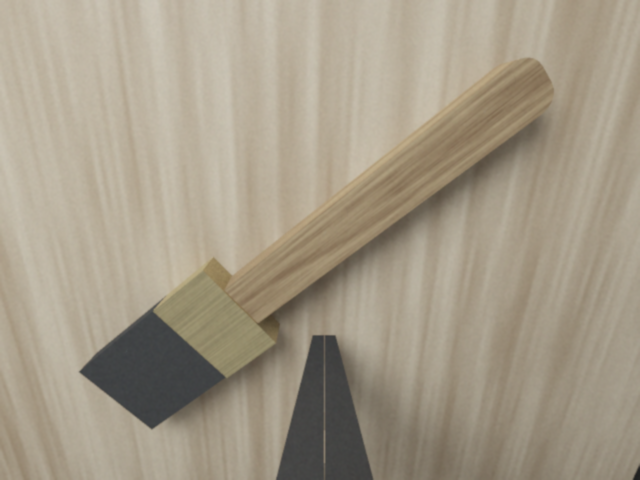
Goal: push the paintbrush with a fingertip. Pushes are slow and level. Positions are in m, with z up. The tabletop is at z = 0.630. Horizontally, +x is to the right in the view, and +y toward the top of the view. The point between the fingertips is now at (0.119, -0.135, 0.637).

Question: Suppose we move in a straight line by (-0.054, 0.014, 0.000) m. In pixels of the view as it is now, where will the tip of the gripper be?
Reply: (185, 318)

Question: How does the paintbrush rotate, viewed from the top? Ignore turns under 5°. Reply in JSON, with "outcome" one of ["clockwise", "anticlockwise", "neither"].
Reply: {"outcome": "clockwise"}
